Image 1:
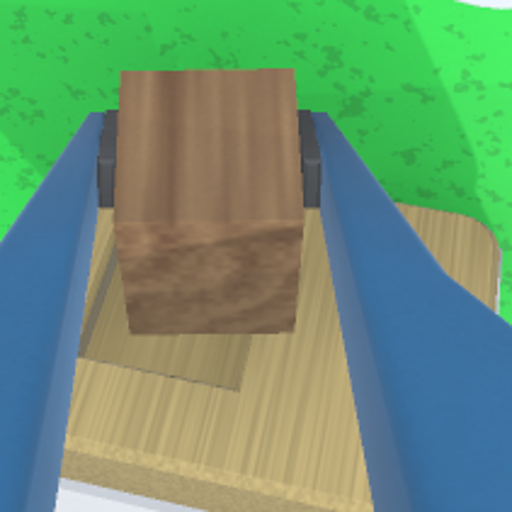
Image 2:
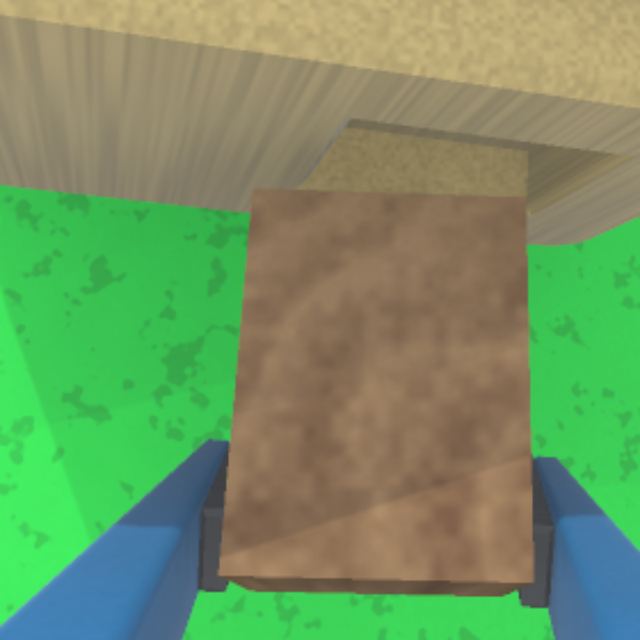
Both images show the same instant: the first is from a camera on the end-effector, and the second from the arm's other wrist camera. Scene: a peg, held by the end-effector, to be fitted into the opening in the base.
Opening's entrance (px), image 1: (173, 300)
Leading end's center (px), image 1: (211, 261)
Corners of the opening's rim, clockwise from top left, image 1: (119, 225), (266, 254), (234, 385), (74, 351)
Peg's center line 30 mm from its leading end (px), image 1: (208, 151)
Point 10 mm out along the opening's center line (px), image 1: (173, 261)
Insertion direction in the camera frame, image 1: [-0.01, 0.72, 0.70]
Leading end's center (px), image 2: (388, 238)
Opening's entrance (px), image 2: (452, 173)
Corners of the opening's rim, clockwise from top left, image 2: (355, 122), (622, 158), (526, 213), (306, 187)
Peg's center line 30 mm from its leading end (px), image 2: (377, 559)
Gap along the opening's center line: 6 mm
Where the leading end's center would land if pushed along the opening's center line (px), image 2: (392, 177)
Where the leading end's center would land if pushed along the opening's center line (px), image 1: (210, 285)
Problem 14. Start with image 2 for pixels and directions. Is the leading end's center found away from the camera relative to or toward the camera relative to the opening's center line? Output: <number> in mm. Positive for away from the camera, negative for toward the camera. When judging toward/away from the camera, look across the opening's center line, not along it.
3
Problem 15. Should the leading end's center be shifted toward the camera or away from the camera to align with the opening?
Toward
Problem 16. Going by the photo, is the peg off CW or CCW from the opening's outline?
It's off 13° CCW.
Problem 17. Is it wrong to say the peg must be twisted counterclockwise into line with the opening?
Yes
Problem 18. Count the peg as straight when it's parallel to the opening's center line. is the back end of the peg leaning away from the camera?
no
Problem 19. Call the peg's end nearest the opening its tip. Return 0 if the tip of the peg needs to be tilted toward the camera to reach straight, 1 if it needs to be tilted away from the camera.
0
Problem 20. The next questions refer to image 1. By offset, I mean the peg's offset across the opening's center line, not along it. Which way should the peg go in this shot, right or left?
It should go left.
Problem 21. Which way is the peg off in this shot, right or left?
It's off to the right.
